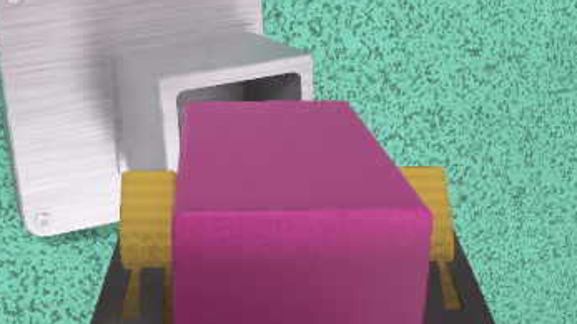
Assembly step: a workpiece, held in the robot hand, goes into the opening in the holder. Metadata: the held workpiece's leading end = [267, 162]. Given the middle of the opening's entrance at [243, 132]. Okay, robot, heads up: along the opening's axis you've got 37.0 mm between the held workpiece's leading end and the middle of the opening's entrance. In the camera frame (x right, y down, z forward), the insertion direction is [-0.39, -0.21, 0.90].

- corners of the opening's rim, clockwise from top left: [175, 92], [300, 70], [304, 167], [183, 194]
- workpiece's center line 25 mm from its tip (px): [278, 208]
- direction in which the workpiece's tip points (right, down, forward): [-0.01, -0.21, 0.98]
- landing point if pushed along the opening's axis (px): [195, 115]
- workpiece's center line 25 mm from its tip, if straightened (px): [334, 206]

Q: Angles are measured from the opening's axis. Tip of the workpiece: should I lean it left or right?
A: Left.

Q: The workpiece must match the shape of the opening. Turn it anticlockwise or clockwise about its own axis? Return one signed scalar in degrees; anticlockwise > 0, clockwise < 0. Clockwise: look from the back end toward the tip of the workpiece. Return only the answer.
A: 4

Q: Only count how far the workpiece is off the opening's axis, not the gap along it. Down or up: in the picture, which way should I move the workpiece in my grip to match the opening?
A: down

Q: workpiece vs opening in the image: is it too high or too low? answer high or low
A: high
